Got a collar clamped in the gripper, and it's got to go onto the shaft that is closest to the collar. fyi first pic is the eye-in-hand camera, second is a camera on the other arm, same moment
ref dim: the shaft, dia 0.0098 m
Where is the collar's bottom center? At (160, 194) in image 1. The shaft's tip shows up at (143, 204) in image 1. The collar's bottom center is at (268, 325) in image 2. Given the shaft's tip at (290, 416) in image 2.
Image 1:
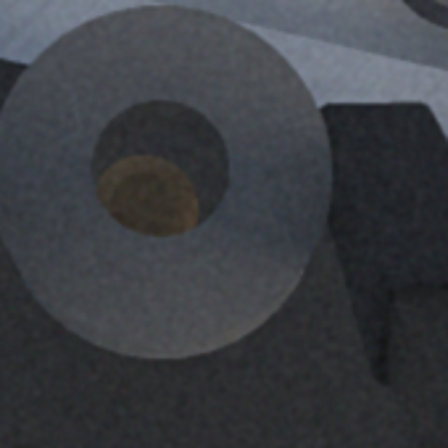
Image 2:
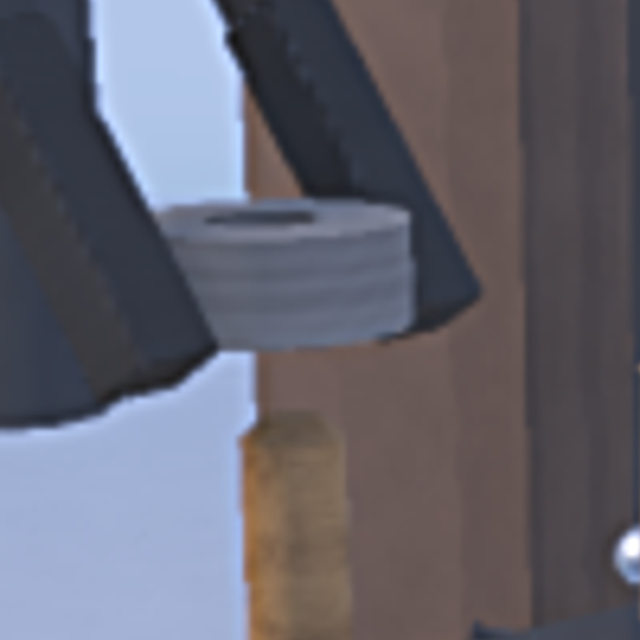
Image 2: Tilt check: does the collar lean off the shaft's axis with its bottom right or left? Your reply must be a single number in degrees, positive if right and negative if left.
0

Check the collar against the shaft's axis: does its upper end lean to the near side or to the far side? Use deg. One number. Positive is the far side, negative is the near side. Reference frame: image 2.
0

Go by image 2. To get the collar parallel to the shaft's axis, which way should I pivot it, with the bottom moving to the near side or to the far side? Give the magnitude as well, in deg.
0°
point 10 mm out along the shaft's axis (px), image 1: (143, 179)
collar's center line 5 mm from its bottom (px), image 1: (160, 181)
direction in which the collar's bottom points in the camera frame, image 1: [0.02, 0.38, 0.93]
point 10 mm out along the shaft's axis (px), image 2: (286, 309)
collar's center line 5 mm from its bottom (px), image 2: (266, 271)
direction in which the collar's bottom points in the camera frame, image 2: [0.01, 0.97, 0.24]
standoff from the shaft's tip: 8.6 mm
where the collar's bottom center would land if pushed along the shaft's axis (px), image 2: (272, 417)
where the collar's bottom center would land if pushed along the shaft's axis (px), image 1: (160, 215)
